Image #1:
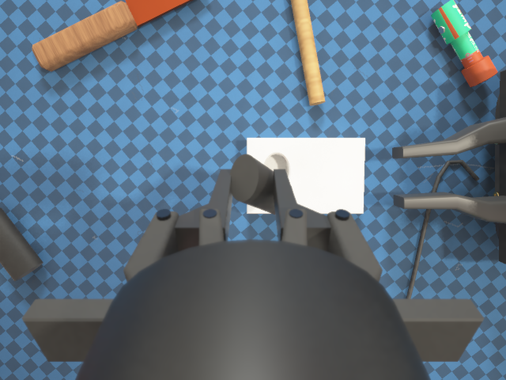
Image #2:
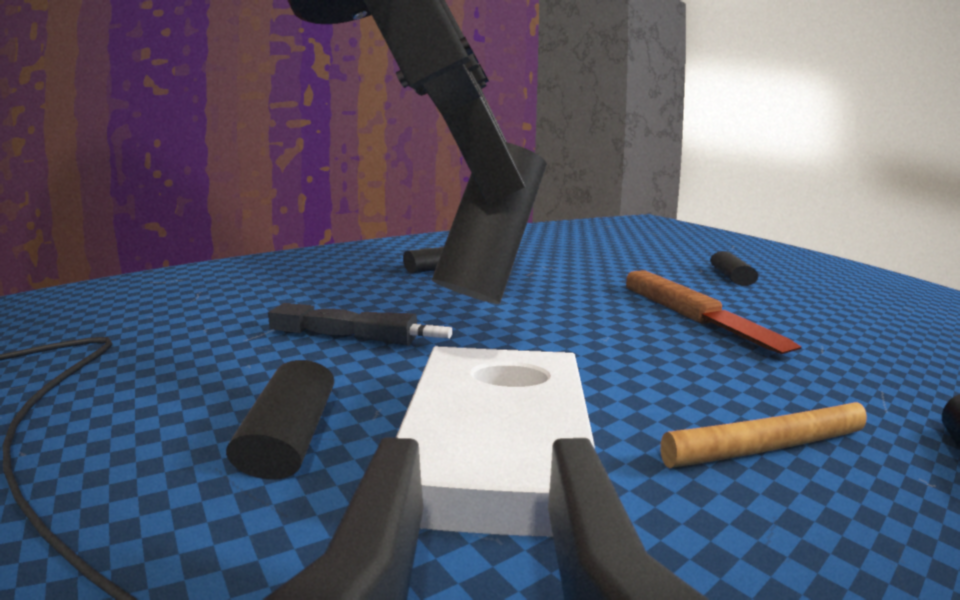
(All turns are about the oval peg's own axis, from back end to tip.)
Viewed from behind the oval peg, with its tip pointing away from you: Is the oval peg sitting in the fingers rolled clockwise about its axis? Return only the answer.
Yes
